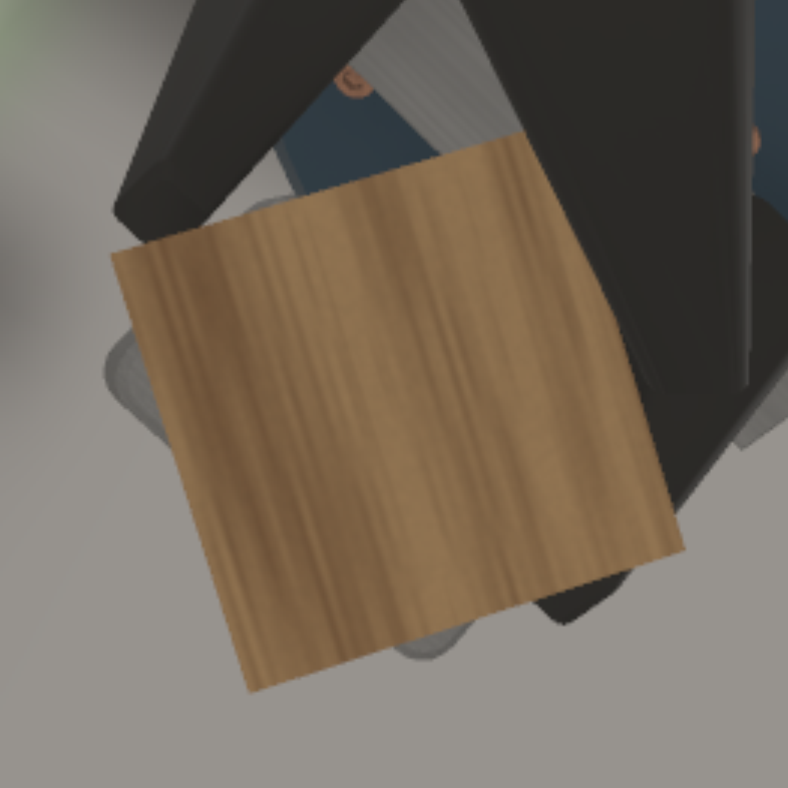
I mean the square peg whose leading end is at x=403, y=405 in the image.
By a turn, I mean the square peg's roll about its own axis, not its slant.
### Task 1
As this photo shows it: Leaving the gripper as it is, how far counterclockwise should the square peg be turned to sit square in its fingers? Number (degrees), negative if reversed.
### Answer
+29
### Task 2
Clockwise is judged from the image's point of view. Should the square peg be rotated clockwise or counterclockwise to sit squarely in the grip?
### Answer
counterclockwise
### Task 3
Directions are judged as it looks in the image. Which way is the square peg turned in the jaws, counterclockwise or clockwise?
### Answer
clockwise
